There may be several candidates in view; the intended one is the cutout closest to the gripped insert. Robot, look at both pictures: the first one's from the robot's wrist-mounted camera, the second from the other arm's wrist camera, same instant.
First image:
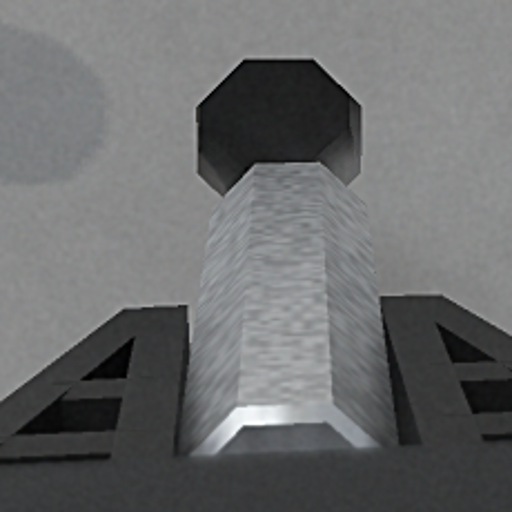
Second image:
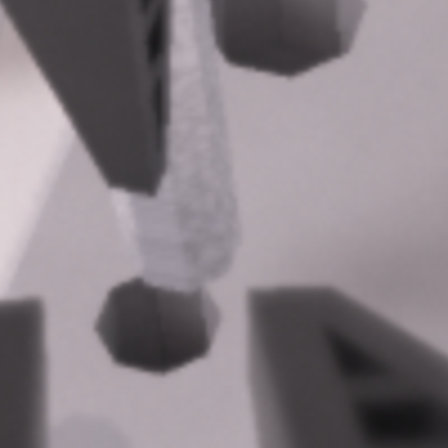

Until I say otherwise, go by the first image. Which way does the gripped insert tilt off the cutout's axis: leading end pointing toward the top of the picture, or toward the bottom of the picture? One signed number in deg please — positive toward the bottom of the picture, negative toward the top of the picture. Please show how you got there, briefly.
Leading end at x=290, y=236
30 mm back along its center line: x=289, y=371
If it were straight, that would be at x=304, y=379
The difference has a component of 9.0 px toward the top of the picture
At about 16.6 px/mm, that's 9.0 / 16.6 = 0.5 mm
Its rear end leans asin(0.5 / 30) = 1° that way, so its leading end points toward the bottom of the picture
Answer: +1
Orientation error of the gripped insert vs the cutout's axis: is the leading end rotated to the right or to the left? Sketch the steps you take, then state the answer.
Leading end at x=290, y=236
30 mm back along its center line: x=289, y=371
If it were straight, that would be at x=304, y=379
The difference has a component of 15.0 px to the left
At about 17.61 px/mm, that's 15.0 / 17.61 = 0.9 mm
Its rear end leans asin(0.9 / 30) = 2° that way, so its leading end points to the right
Answer: right
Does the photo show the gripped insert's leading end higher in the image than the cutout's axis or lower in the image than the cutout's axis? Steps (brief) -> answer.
Leading end at x=290, y=236, cutout at x=279, y=140
Gap along the axis ≈ 13.7 mm
Pushed straight in, it lands at x=285, y=186
Its miss has a component of 46.8 px toward the bottom of the picture
Scale that way ≈ 12.86 px/mm
Offset = 46.8 / 12.86 = 3.6 mm
Answer: lower
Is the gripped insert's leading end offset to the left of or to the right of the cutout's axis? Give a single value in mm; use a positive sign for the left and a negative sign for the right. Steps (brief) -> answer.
Leading end at x=290, y=236, cutout at x=279, y=140
Gap along the axis ≈ 13.7 mm
Pushed straight in, it lands at x=285, y=186
Its miss has a component of 5.3 px to the right
Scale that way ≈ 13.23 px/mm
Offset = 5.3 / 13.23 = 0.4 mm
Answer: -0.4
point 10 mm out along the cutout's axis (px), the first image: x=282, y=172
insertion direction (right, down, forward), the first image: [-0.07, -0.31, 0.95]
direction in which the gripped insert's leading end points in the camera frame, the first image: [-0.04, -0.30, 0.95]
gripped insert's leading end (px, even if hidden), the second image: x=183, y=248
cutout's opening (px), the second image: x=158, y=321
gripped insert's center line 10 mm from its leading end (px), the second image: x=173, y=189
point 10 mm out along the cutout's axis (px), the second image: x=150, y=265
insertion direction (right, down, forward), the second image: [0.04, 0.56, 0.83]
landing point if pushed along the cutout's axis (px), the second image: x=193, y=326
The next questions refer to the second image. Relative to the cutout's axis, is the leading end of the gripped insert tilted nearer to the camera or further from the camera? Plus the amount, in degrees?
1 degree further
